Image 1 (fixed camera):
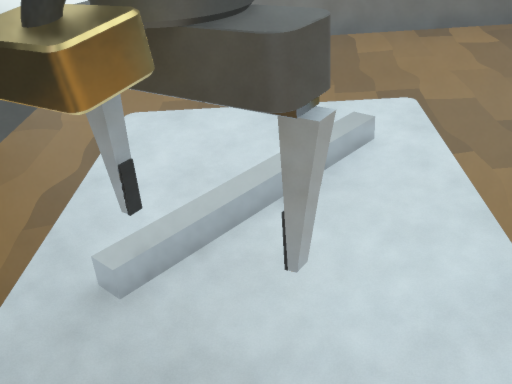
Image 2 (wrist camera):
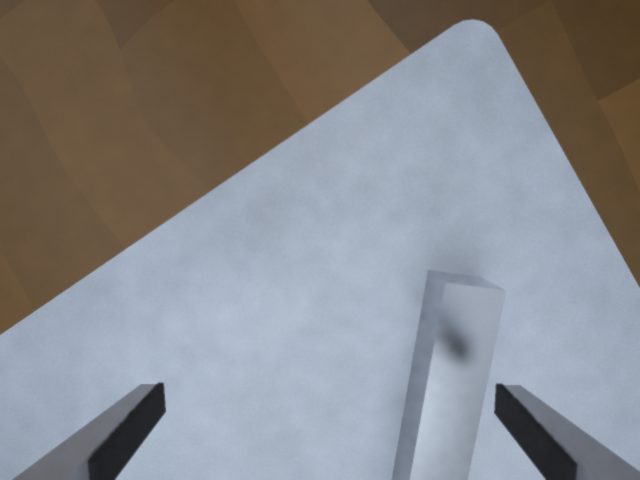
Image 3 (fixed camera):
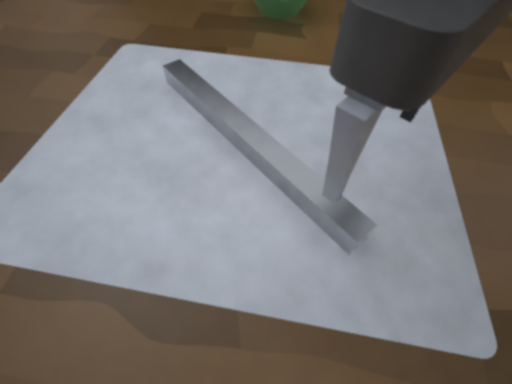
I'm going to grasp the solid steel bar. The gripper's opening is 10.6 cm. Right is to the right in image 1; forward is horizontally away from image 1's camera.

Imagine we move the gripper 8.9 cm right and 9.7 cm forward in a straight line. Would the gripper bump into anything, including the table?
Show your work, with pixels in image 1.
Path of the gripper's tip: [206, 236] to [345, 151]
Height above the table: 3.7 cm to 3.7 cm
Nothing is in the way.
Answer: No.
